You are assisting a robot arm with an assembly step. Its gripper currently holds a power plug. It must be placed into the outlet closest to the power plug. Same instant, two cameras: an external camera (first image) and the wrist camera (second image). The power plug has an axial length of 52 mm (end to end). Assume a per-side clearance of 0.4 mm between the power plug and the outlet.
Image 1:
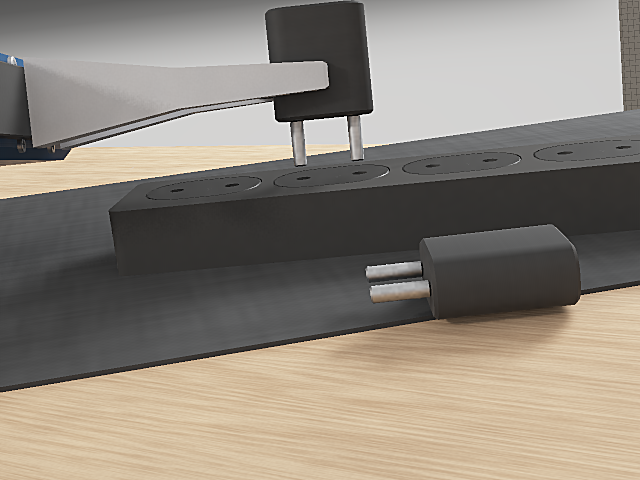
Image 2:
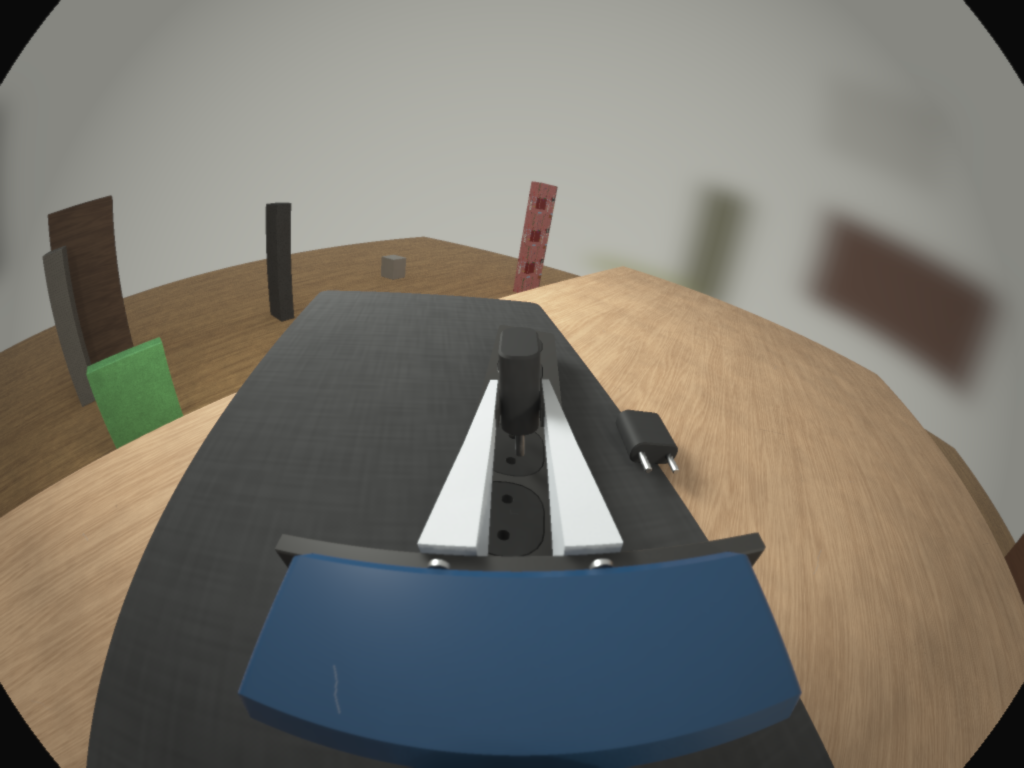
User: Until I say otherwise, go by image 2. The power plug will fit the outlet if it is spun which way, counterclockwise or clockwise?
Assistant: clockwise

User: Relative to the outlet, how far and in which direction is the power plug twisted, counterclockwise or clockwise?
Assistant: It's twisted 3° counterclockwise.

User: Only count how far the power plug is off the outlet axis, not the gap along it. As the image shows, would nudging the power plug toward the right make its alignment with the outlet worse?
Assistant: Yes

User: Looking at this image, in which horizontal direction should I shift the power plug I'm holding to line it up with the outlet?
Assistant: To the left.

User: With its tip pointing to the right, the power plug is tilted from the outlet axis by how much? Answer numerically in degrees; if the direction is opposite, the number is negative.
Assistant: +10
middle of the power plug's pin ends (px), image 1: (329, 163)
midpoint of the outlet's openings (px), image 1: (331, 175)
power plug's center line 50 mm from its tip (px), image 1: (314, 12)
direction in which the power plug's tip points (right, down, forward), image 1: [0.10, 0.99, 0.07]
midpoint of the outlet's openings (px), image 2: (512, 447)
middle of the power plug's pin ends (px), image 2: (520, 441)
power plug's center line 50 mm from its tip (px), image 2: (519, 344)
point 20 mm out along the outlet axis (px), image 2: (519, 414)
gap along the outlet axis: 4.6 mm
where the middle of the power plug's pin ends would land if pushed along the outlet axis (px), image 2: (518, 448)
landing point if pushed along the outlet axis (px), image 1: (330, 177)

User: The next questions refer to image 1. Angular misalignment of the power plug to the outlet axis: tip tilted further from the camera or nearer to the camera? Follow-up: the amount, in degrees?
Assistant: nearer, 10 degrees

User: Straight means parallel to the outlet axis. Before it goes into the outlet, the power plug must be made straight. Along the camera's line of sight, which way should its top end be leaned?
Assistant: Toward the camera
